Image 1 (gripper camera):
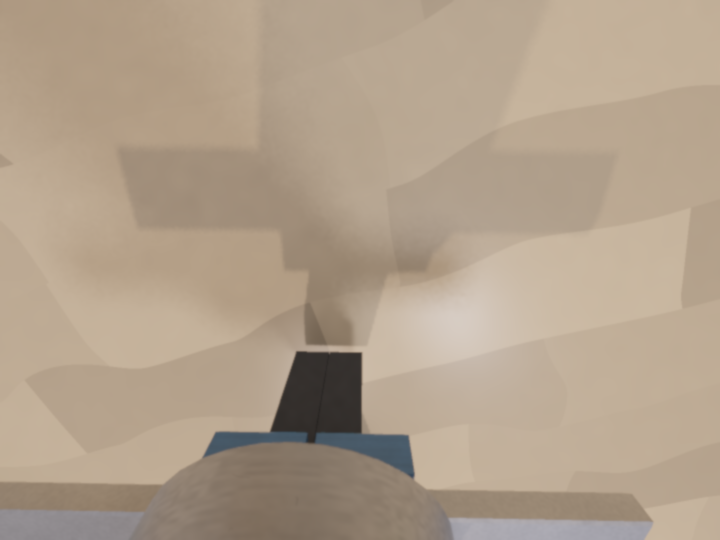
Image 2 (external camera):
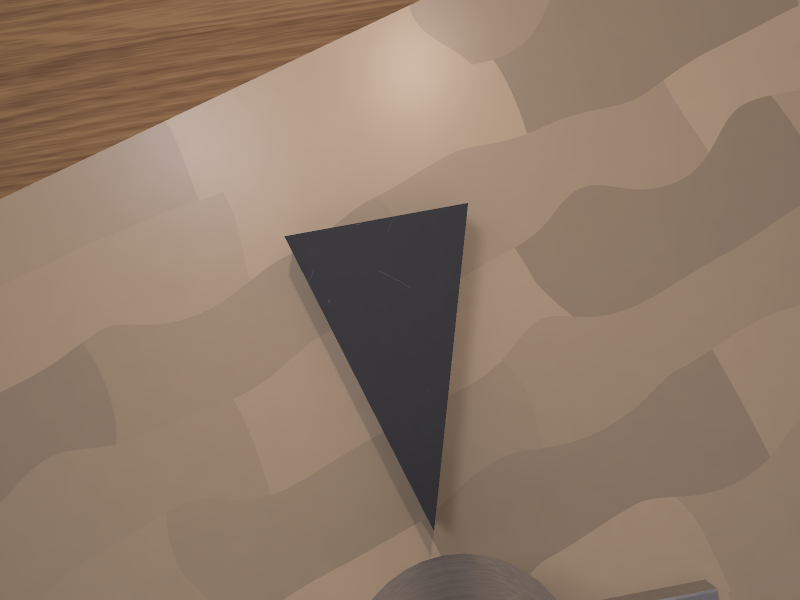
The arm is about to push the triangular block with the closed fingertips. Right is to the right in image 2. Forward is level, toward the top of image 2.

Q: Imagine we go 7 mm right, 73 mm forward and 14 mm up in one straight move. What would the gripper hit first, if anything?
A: The triangular block
